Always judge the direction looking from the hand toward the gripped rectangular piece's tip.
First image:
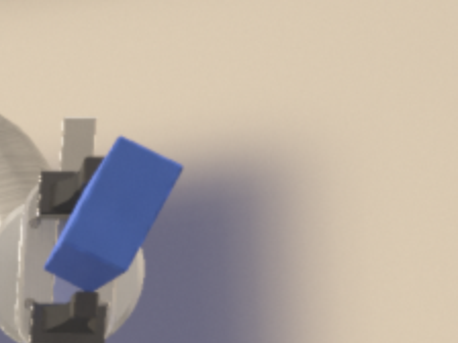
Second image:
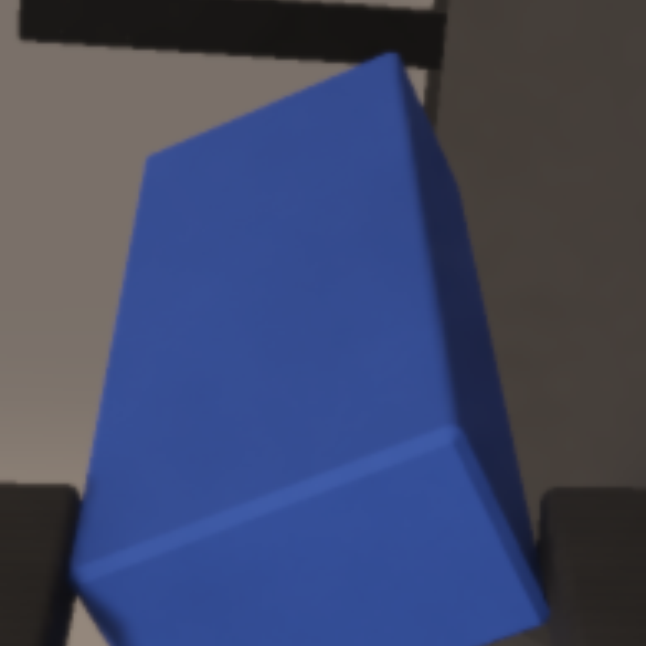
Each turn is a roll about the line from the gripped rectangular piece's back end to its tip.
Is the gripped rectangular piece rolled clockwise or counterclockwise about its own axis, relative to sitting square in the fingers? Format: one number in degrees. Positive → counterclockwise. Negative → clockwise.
25

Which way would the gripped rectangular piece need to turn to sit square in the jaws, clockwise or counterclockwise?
Clockwise
